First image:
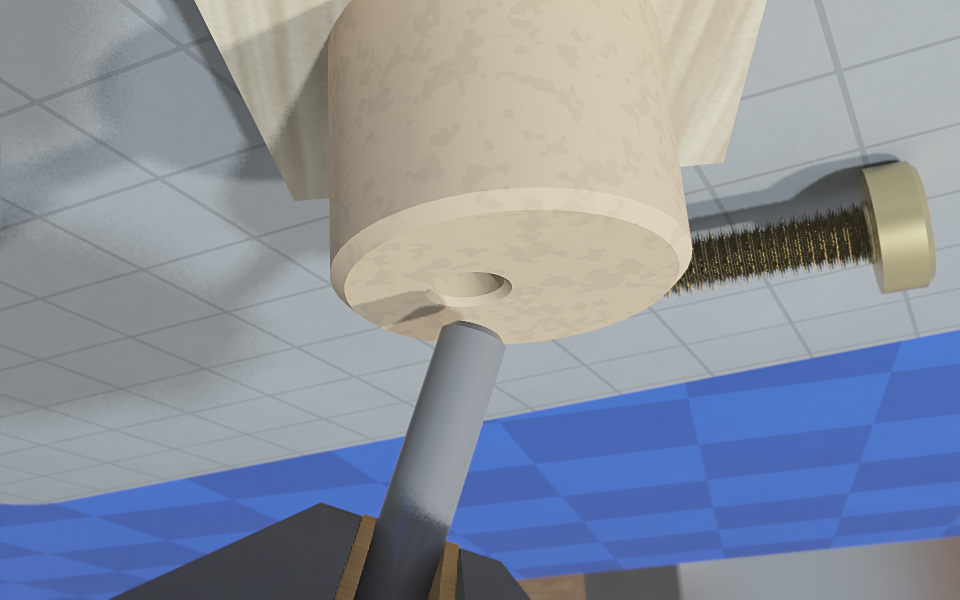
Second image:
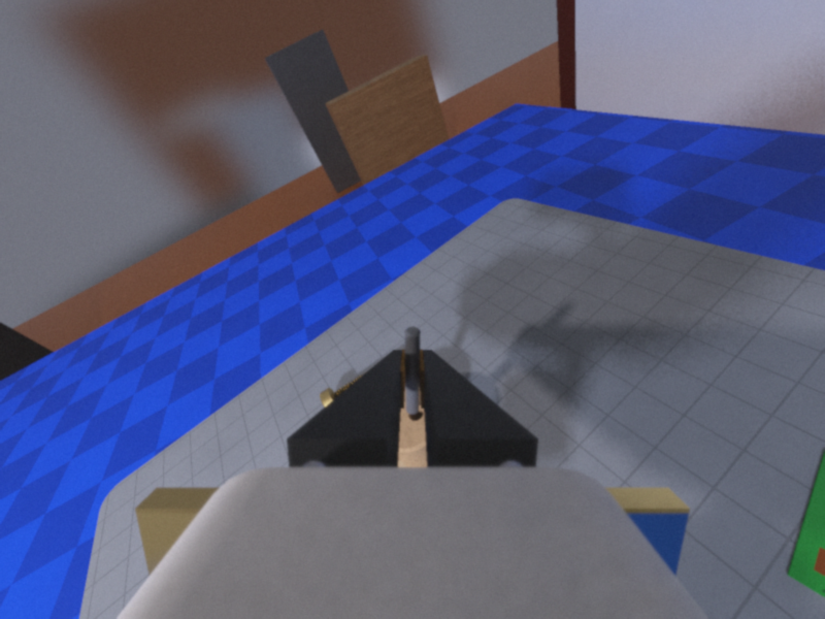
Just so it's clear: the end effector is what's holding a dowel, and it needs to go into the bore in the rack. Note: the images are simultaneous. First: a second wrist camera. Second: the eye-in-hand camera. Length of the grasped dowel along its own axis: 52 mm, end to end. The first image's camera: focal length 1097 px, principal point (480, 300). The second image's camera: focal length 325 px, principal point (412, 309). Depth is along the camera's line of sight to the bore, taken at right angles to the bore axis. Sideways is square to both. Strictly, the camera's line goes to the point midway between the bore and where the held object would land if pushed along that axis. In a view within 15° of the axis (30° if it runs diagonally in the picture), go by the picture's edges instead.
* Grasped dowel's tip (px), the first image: (476, 330)
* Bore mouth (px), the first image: (468, 290)
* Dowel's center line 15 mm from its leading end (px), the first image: (428, 477)
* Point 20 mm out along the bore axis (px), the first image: (480, 488)
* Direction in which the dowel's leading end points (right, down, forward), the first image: [0.30, -0.91, 0.29]
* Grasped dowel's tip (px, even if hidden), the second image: (412, 409)
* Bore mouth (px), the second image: (416, 412)
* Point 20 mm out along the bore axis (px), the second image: (402, 393)
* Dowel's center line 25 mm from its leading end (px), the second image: (412, 375)
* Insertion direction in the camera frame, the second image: [0.34, 0.68, 0.65]
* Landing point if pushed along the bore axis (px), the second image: (415, 414)
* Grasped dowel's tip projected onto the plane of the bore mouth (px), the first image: (473, 287)

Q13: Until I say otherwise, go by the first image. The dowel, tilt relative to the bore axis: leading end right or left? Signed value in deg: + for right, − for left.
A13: +21

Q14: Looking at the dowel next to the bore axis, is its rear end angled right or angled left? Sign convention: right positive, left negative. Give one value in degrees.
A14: -21

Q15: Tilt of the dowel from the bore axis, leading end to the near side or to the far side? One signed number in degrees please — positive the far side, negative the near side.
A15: -5

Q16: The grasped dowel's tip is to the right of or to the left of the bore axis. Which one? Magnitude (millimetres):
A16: 1 mm right
